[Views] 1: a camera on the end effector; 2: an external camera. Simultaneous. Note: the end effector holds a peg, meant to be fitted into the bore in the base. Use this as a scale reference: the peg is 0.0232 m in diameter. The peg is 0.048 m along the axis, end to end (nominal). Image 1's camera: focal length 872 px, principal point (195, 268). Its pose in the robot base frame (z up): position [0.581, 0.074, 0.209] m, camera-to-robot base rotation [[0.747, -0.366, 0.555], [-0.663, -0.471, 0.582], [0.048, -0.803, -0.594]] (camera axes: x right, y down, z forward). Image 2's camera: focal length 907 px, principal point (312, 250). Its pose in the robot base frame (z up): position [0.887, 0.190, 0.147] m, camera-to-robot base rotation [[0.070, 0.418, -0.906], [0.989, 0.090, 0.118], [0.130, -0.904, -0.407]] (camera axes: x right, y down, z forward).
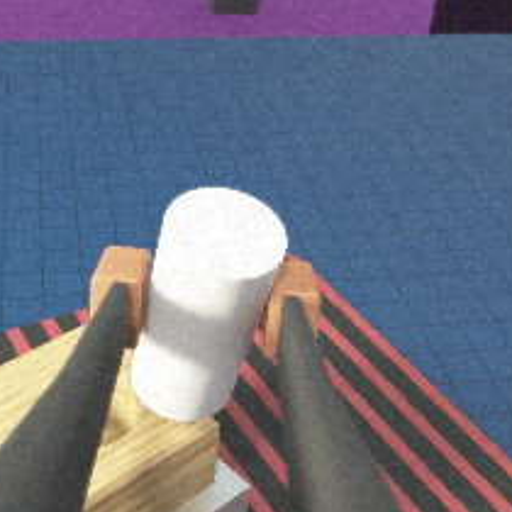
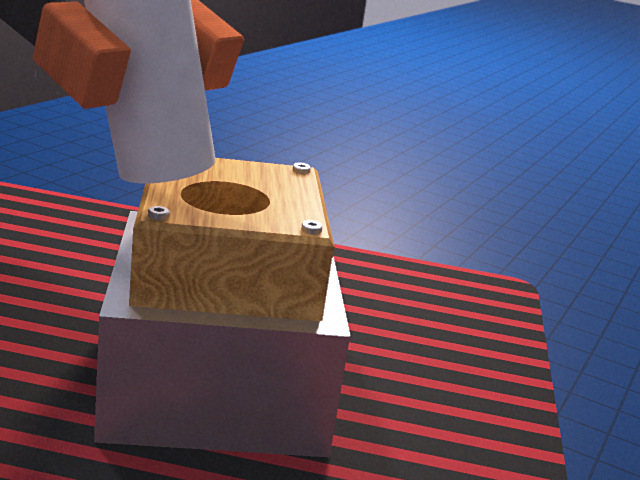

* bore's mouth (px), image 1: (88, 410)
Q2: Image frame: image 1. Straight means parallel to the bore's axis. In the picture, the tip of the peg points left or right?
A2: left
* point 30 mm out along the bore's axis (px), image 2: (236, 86)
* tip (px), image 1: (182, 376)
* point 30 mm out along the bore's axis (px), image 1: (84, 311)
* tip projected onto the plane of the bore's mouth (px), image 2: (164, 214)
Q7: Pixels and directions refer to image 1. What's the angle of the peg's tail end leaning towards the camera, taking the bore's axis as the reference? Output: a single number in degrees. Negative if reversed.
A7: 12
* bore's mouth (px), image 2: (225, 197)
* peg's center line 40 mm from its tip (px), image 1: (217, 258)
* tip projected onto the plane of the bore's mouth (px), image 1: (180, 415)
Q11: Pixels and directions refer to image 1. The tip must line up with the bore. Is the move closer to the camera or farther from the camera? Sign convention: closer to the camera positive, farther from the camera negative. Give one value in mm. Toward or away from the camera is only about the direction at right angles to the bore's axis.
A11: -1.7
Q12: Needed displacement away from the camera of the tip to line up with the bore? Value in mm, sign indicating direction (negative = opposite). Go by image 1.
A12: 1.7
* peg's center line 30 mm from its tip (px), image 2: (145, 41)
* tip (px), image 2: (167, 166)
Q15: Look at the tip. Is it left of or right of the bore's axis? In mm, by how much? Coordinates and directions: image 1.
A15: right, 21.5 mm
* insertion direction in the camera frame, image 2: [-0.13, 0.90, 0.41]
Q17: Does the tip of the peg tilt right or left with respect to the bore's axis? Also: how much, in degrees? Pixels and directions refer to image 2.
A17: right, 14°
